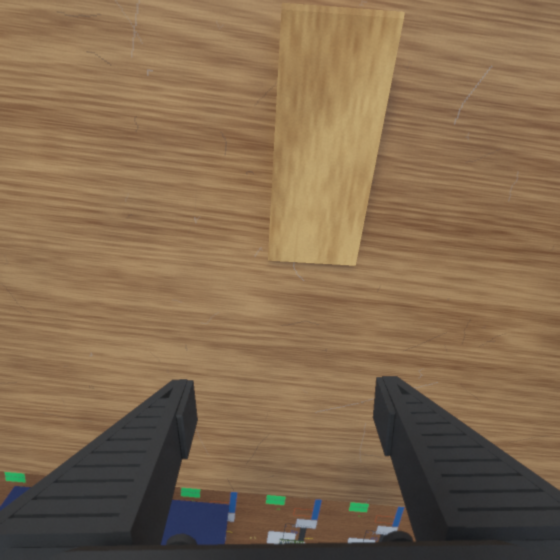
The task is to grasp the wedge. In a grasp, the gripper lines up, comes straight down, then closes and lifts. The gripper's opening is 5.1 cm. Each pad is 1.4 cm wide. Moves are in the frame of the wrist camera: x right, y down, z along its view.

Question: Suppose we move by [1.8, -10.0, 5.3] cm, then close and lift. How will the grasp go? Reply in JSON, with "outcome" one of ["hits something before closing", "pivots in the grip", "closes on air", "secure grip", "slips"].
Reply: {"outcome": "secure grip"}
